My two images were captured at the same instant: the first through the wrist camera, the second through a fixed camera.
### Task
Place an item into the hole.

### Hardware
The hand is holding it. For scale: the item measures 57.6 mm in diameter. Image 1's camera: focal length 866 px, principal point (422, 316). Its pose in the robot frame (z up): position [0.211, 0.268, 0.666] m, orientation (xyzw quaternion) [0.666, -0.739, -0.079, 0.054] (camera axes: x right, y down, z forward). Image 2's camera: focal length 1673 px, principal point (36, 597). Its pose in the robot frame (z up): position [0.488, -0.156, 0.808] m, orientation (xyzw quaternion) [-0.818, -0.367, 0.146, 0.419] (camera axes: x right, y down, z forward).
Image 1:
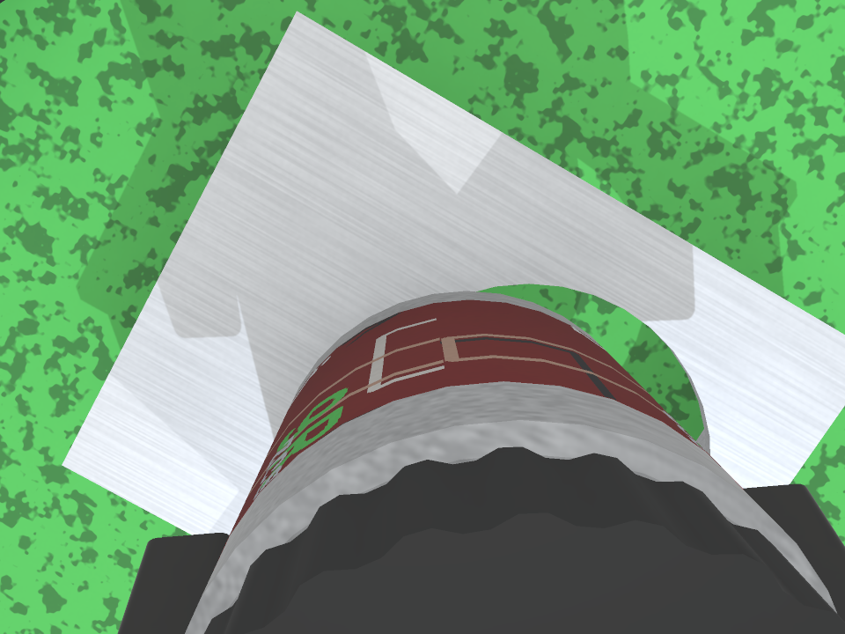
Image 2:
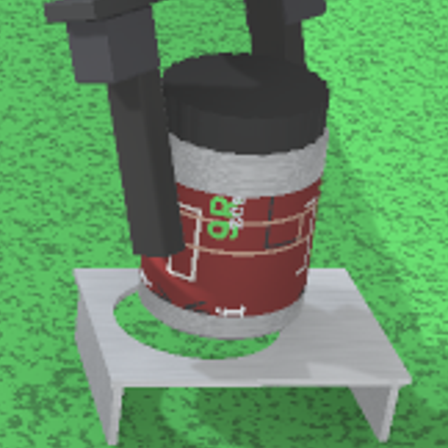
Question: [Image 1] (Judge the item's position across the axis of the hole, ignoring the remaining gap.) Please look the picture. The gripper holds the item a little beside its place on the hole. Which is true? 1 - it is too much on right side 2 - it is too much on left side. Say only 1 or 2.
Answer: 2
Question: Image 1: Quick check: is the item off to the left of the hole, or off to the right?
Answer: It's off to the left.
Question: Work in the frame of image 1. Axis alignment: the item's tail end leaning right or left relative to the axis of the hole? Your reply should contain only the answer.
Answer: Right
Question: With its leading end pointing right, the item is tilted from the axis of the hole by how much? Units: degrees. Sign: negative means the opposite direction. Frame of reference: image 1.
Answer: -2
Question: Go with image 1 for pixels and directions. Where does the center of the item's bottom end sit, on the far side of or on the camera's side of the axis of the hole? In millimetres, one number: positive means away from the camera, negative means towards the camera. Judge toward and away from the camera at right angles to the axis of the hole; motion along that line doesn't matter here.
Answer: -2
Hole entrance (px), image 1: (525, 465)
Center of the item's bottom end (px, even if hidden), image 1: (464, 471)
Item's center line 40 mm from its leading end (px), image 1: (486, 603)
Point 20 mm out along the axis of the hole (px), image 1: (538, 517)
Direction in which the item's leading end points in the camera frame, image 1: [-0.02, -0.19, 0.98]
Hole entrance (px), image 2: (196, 317)
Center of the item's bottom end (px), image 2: (219, 301)
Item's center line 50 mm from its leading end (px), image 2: (235, 167)
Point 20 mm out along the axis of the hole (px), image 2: (204, 265)
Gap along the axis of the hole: 4 mm
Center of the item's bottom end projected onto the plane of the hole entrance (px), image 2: (218, 311)
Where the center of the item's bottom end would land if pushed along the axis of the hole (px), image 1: (463, 463)
